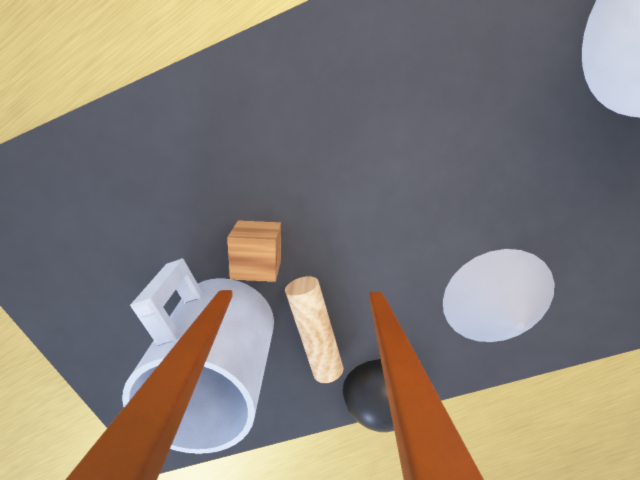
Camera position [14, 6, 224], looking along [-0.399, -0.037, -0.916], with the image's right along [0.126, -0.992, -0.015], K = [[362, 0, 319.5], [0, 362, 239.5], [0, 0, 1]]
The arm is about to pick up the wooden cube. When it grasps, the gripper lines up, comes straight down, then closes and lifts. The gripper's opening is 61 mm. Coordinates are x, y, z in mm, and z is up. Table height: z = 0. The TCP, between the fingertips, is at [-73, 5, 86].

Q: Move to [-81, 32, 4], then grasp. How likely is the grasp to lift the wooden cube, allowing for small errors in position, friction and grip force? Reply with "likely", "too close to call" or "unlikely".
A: likely

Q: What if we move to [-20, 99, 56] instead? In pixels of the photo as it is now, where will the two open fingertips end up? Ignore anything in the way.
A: [45, 134] and [179, 136]

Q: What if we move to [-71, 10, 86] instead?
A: [220, 288] and [358, 290]

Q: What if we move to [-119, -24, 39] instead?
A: [296, 320] and [394, 322]

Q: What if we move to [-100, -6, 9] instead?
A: [275, 268] and [365, 269]
